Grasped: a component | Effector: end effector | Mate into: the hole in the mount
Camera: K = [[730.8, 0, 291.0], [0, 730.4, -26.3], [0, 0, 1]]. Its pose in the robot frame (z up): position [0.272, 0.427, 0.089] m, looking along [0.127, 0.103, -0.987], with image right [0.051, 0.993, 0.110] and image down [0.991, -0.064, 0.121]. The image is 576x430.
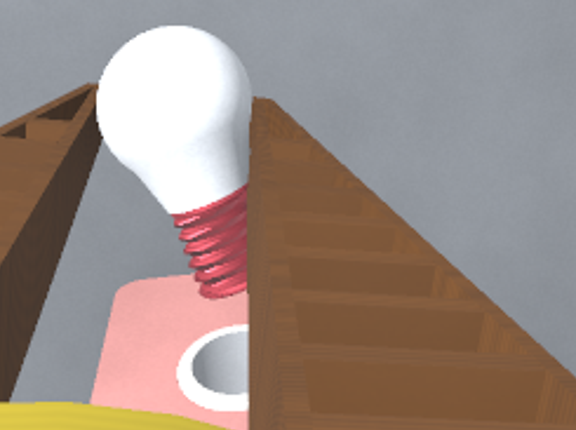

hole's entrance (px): (239, 360)
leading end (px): (241, 277)
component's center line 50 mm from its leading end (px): (149, 32)
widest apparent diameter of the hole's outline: 97 px
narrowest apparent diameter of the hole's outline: 62 px
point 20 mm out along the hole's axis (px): (233, 259)
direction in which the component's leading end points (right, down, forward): [0.36, 0.93, -0.04]
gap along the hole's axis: 13.1 mm
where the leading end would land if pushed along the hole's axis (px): (245, 340)
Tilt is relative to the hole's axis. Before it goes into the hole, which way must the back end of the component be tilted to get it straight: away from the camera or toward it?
The back end must be tilted 11.3° toward the camera.
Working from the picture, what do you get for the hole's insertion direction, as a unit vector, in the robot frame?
[1.00, 0.00, 0.00]
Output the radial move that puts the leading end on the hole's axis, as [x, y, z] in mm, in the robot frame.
[0.0, -1.3, 5.8]
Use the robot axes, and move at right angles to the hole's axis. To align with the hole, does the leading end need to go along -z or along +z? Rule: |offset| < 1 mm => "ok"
+z
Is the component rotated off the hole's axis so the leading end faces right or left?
right
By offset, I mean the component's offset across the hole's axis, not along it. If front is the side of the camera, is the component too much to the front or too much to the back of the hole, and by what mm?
Too much to the back, 5.8 mm.
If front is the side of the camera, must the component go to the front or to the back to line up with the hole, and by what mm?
To the front, 5.8 mm.
